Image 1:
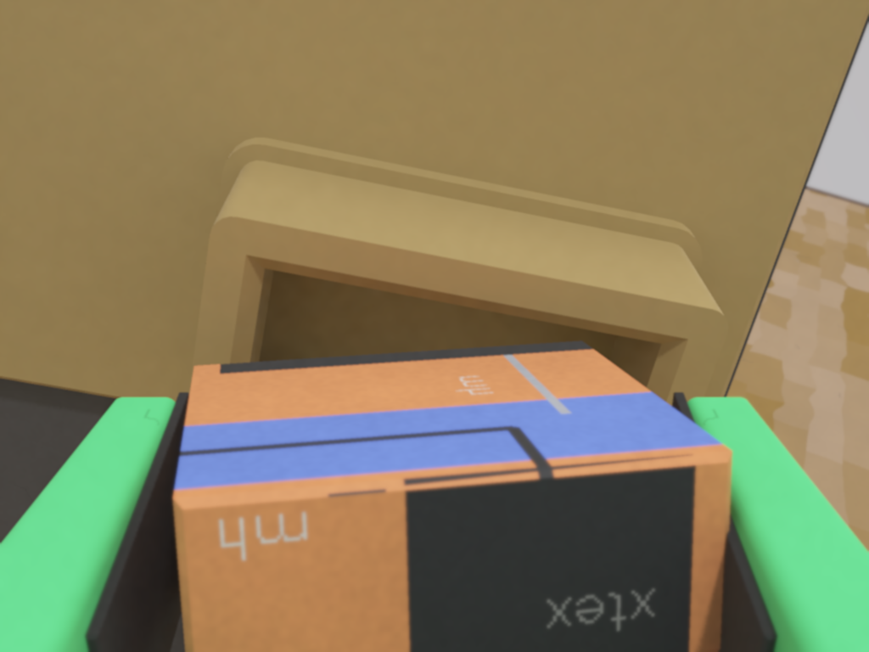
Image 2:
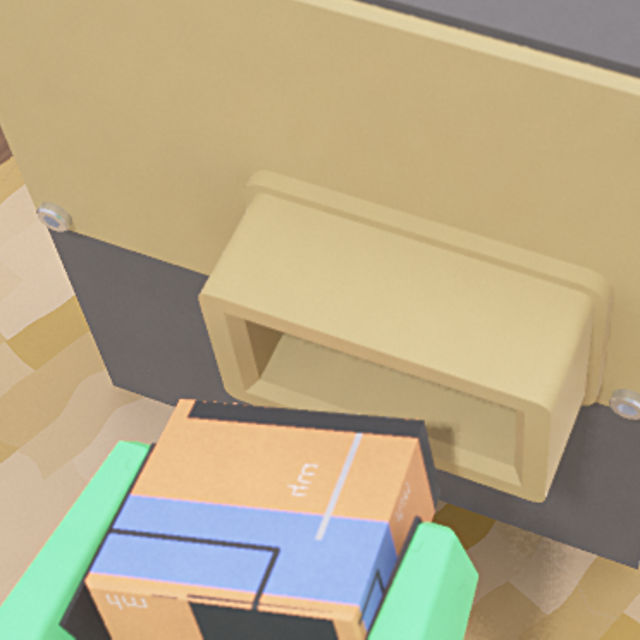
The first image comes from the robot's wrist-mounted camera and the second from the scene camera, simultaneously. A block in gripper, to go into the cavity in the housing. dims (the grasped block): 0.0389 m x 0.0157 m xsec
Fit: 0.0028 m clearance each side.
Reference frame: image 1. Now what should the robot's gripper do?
Swing the block's back end 9° to the left and 13° away from the viewer, pivoting on its leading end. Roll it 12° clockwise, as seen from its back end. Shift the block 5.5 mm to the right and 3.0 mm away from the viewer. Then push it straight in.

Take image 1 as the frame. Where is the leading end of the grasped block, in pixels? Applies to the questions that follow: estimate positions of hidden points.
[395, 426]

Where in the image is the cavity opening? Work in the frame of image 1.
[446, 399]

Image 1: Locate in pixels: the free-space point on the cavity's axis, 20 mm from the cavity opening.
[451, 503]

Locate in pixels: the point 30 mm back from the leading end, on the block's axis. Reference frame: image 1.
[453, 550]

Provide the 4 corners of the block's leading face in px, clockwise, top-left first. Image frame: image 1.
[201, 369], [574, 345], [573, 478], [211, 510]

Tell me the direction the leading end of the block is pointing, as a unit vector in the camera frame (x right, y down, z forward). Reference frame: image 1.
[-0.18, -0.21, 0.96]

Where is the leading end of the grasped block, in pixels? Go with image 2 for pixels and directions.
[311, 442]

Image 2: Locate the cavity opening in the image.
[375, 401]

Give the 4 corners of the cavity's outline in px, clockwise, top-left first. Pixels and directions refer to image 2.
[236, 322], [511, 414], [510, 477], [254, 389]

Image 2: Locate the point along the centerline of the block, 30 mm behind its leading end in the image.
[243, 604]

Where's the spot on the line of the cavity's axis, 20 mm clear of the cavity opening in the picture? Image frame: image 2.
[323, 513]

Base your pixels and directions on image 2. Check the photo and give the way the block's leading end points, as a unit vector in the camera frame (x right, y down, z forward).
[0.25, -0.64, 0.73]

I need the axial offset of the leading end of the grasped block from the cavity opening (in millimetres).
10.8 mm

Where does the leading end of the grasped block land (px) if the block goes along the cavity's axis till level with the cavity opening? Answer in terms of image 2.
[339, 383]

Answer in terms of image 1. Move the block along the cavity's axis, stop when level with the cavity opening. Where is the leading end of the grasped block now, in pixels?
[397, 376]

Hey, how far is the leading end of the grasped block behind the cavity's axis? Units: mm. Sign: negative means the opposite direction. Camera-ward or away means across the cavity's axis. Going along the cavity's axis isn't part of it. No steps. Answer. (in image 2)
-0.1
